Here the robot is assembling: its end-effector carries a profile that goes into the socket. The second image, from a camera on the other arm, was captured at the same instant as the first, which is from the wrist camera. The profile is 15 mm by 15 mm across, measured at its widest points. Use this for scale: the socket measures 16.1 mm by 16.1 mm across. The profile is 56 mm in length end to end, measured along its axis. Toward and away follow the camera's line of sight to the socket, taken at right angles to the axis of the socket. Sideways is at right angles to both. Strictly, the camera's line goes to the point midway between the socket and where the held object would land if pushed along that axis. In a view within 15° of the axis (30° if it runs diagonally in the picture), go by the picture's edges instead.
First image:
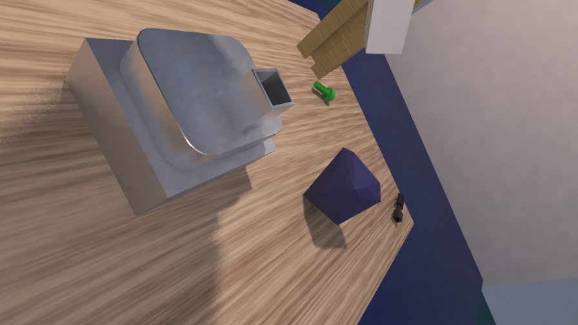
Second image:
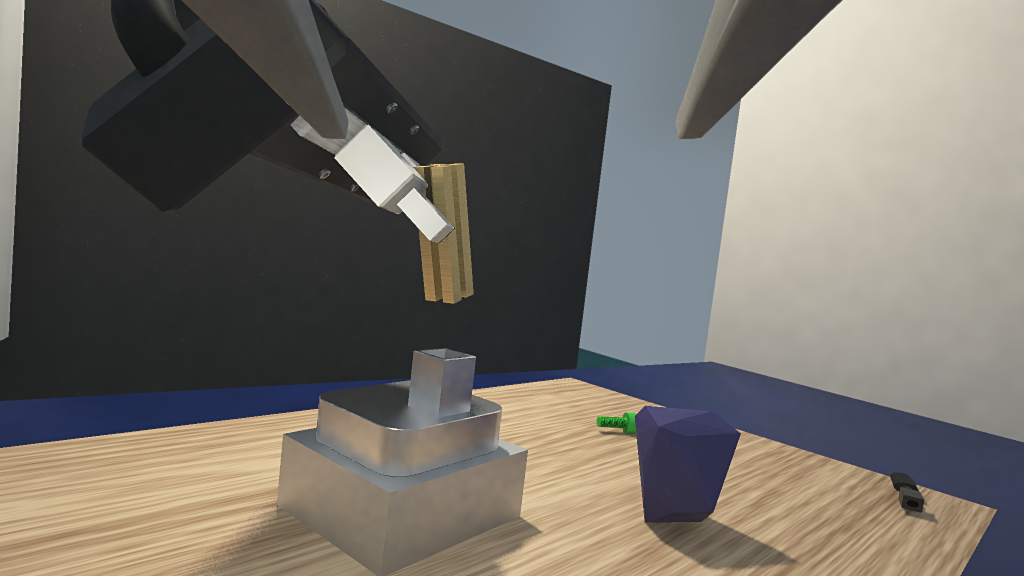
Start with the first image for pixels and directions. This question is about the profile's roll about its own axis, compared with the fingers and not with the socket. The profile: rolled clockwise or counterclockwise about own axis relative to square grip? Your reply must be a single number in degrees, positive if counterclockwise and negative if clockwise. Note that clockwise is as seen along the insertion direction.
-25
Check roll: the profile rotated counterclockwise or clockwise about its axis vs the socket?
counterclockwise
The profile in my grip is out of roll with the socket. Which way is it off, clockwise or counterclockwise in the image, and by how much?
Counterclockwise, by 10°.
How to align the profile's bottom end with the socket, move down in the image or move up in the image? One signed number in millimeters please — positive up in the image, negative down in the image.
0
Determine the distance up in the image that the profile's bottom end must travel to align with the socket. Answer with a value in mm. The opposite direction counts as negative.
0
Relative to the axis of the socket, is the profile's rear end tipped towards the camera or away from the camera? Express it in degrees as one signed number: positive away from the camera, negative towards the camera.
-14
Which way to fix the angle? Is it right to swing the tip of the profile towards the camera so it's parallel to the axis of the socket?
yes
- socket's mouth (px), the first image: x=274, y=87
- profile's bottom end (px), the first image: x=318, y=57
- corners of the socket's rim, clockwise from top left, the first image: x=255, y=72, x=276, y=71, x=292, y=101, x=272, y=105
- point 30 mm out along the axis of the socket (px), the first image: x=328, y=48
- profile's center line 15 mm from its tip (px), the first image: x=345, y=33
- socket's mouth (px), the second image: x=445, y=353
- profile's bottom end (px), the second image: x=449, y=297
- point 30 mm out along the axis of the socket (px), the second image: x=452, y=286
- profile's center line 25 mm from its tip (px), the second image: x=445, y=240
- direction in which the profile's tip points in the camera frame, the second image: [0.05, 0.96, 0.27]
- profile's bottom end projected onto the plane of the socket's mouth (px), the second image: x=443, y=354
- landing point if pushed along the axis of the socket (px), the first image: x=273, y=89
